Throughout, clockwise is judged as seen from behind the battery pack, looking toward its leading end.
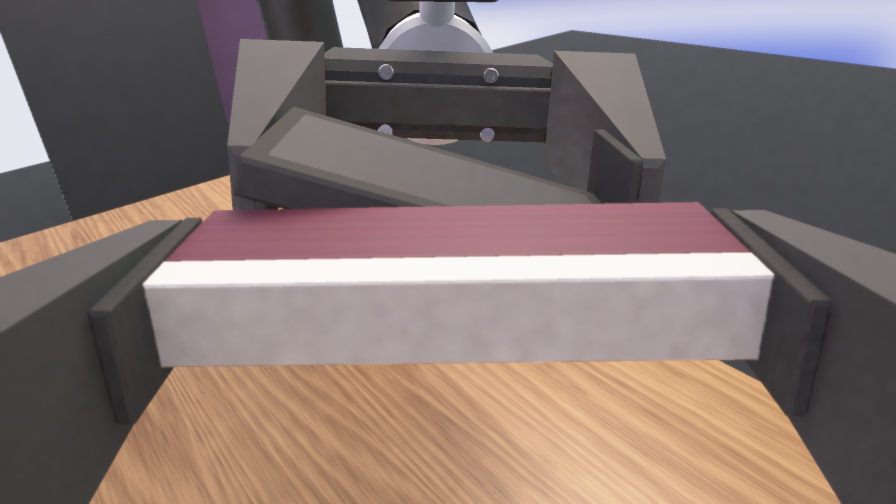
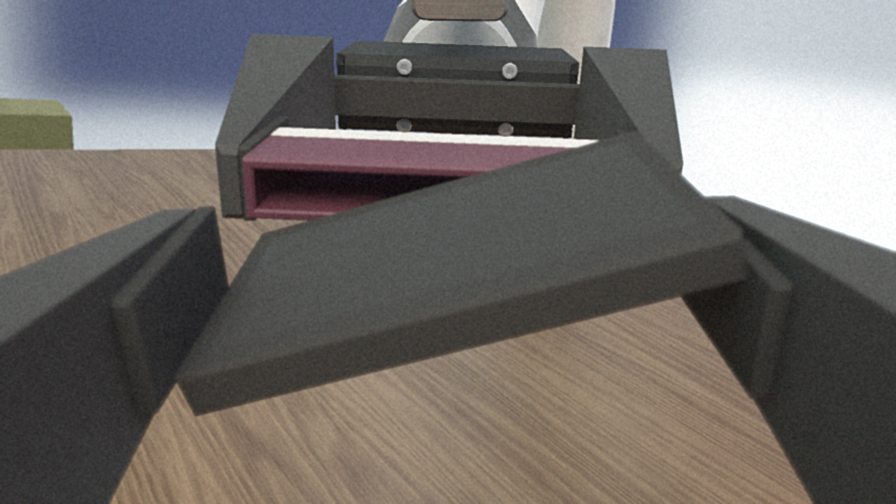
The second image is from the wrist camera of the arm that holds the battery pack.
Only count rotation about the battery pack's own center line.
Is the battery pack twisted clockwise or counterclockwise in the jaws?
counterclockwise
